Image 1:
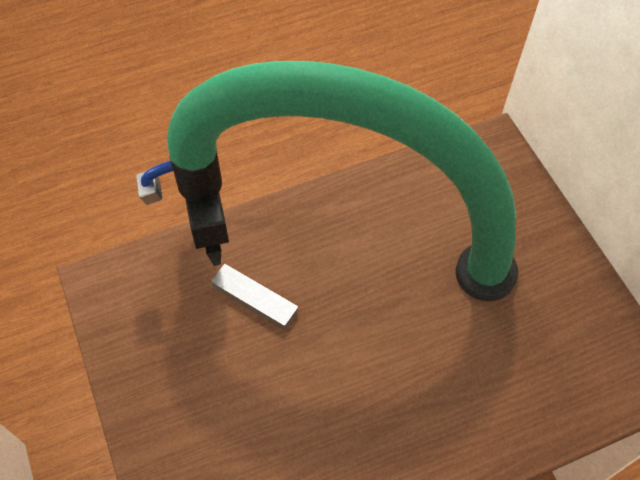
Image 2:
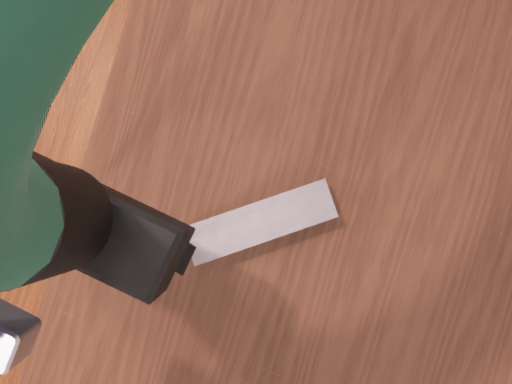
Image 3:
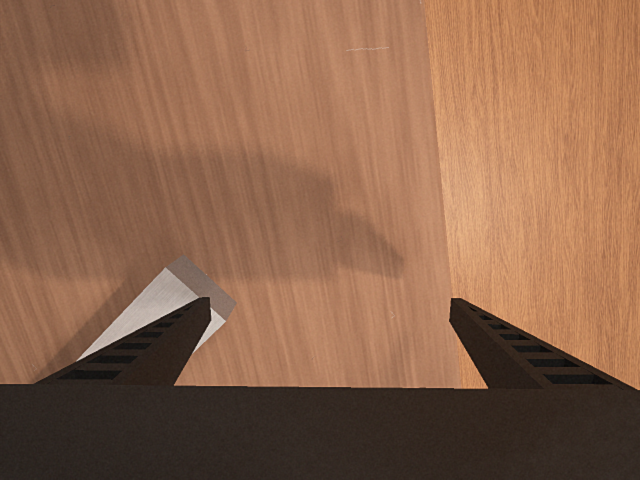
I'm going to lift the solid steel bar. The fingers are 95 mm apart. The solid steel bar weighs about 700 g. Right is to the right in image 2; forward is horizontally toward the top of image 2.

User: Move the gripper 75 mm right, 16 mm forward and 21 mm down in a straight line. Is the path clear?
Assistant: No
